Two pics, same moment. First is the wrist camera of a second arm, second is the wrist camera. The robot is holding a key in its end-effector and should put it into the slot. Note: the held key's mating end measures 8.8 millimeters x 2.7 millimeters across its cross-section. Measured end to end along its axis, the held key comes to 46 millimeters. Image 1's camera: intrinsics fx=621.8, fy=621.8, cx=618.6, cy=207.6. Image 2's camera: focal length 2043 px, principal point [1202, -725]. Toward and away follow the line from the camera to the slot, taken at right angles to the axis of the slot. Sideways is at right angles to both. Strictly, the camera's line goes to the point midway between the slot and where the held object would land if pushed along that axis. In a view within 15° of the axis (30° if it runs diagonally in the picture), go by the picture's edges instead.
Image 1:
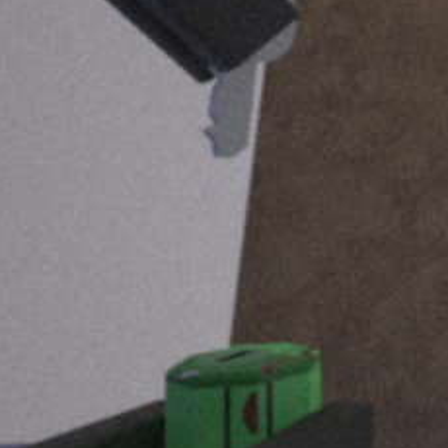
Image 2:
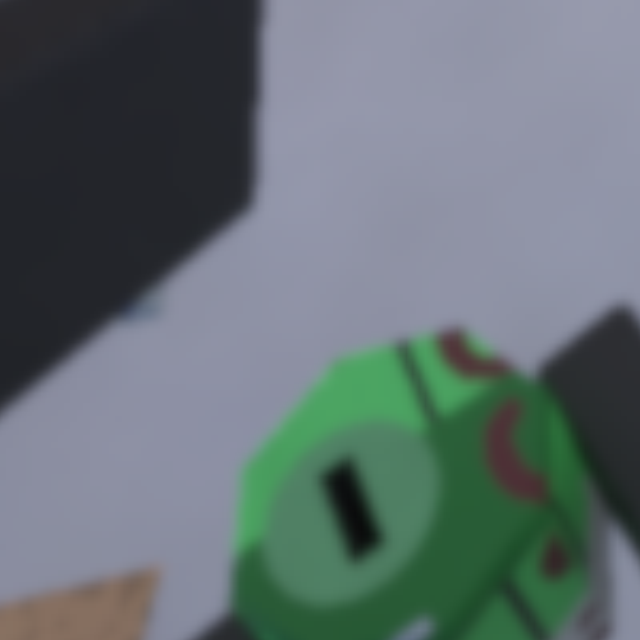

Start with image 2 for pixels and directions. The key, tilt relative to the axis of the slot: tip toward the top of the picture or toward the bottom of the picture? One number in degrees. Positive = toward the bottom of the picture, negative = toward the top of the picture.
+6
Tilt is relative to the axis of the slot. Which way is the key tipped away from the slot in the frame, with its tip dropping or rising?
dropping
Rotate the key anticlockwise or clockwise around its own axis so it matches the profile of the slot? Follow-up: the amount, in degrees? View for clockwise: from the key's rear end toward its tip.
anticlockwise, 21°
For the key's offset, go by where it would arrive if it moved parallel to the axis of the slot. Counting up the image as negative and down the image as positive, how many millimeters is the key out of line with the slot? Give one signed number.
+1.4 mm
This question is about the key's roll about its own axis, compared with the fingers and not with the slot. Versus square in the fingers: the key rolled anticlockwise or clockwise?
anticlockwise
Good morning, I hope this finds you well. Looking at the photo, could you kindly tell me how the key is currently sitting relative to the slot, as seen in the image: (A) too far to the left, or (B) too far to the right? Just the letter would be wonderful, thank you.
A
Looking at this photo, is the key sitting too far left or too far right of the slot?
It's sitting too far left.
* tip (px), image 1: [222, 157]
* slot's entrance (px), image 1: [234, 356]
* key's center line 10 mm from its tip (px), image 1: [227, 111]
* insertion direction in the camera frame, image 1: [0.00, 1.00, 0.01]
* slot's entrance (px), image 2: [351, 509]
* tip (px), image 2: [145, 304]
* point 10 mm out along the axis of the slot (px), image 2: [318, 463]
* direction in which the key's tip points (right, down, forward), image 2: [0.04, 0.84, 0.55]
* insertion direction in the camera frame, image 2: [0.02, 0.77, 0.64]
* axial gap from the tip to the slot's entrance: 43.1 mm
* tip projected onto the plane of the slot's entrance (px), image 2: [317, 527]
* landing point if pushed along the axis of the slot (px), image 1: [223, 355]
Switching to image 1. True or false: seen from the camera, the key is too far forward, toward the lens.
False
